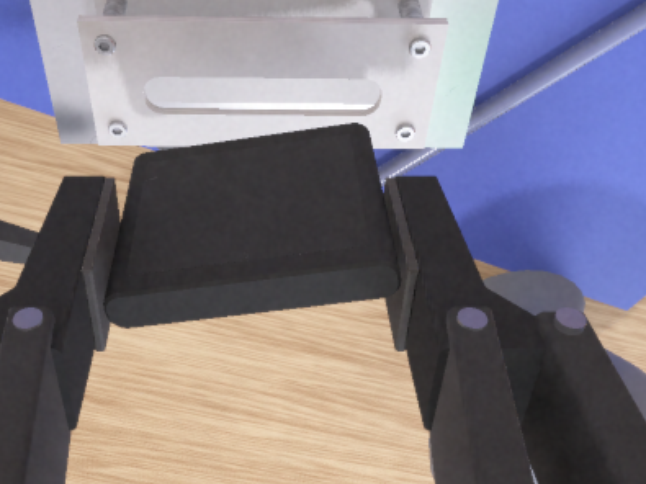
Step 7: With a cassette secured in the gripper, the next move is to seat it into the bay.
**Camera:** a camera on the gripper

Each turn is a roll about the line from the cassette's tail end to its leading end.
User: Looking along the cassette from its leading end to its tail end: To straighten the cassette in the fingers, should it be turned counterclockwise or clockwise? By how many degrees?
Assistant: counterclockwise, 10°
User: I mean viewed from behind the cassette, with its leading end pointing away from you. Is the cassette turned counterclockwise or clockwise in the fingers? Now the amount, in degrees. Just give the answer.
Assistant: counterclockwise, 10°
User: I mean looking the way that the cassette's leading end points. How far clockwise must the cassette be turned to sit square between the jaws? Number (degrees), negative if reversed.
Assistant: 10
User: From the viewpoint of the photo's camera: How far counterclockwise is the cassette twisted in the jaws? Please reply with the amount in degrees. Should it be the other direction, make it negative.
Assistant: 10
